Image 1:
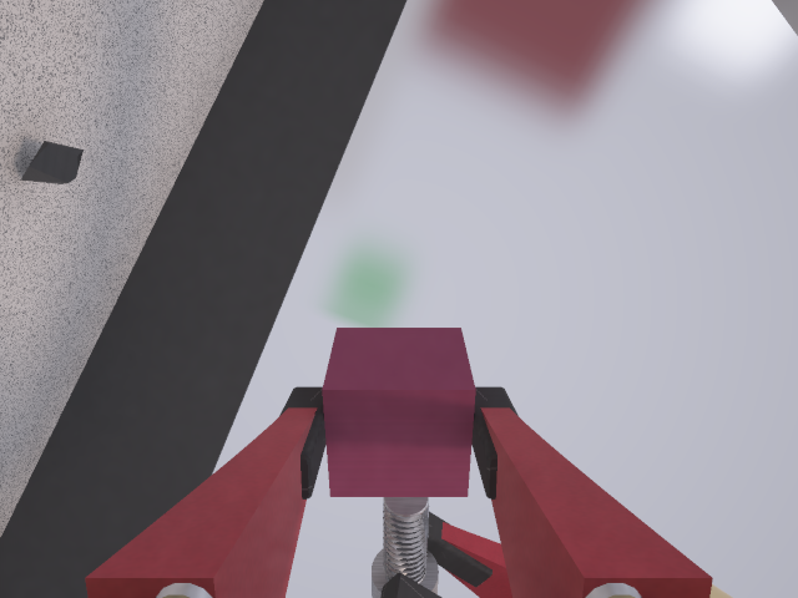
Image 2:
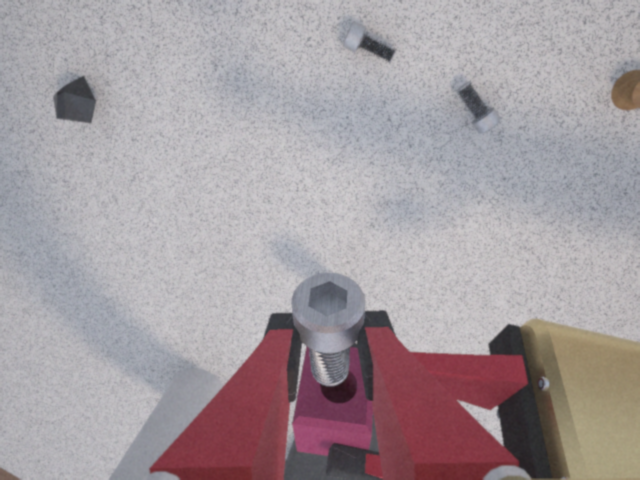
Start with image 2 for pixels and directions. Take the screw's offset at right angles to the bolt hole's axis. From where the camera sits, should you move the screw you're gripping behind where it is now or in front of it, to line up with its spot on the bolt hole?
Behind
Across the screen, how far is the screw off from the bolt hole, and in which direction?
3 mm to the left
